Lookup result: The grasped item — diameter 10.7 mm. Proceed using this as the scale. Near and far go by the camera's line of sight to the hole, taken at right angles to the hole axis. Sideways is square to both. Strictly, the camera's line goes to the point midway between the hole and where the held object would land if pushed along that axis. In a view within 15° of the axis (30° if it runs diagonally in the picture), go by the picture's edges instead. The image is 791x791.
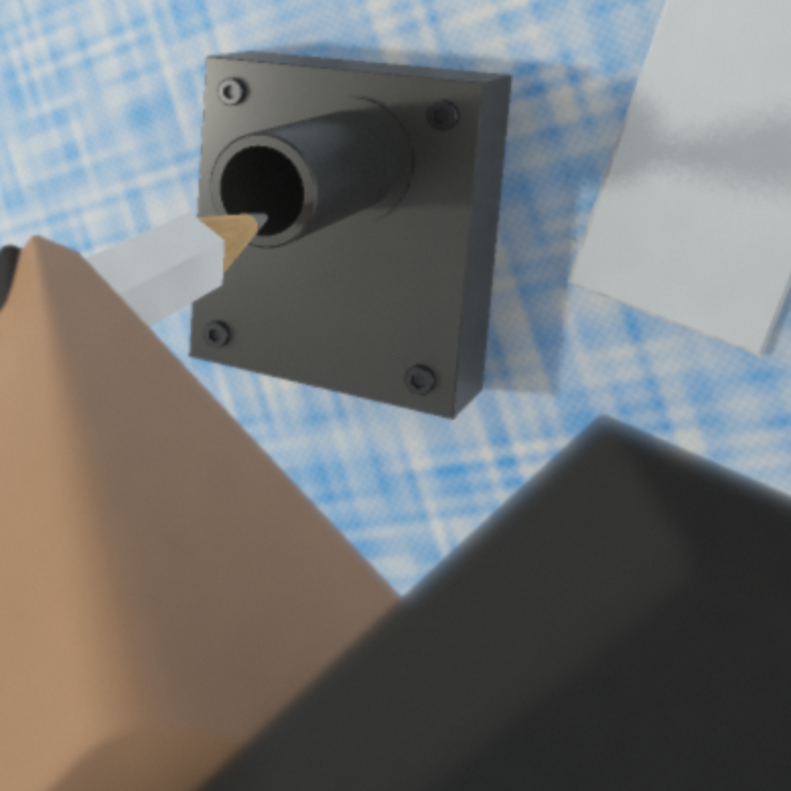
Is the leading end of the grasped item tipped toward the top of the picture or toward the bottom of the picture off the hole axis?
Up
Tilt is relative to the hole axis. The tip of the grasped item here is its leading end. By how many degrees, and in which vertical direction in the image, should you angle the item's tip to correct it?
2° down
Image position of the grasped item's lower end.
[263, 217]
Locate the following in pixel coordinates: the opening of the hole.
[261, 191]
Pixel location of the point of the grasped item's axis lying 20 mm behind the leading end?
[199, 250]
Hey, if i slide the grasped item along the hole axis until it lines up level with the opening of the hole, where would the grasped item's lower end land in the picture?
[268, 215]
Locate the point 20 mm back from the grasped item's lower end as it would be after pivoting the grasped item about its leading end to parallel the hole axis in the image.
[195, 244]
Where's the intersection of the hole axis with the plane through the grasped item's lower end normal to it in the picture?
[256, 192]
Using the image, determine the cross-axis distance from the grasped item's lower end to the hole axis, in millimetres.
3.5 mm
